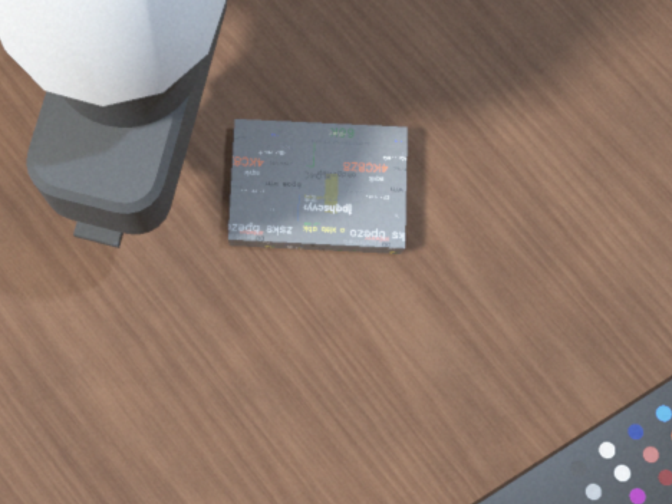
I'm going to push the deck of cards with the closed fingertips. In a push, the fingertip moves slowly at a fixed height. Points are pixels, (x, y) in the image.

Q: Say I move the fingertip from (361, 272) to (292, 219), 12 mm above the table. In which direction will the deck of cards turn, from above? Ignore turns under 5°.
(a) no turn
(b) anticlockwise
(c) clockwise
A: c
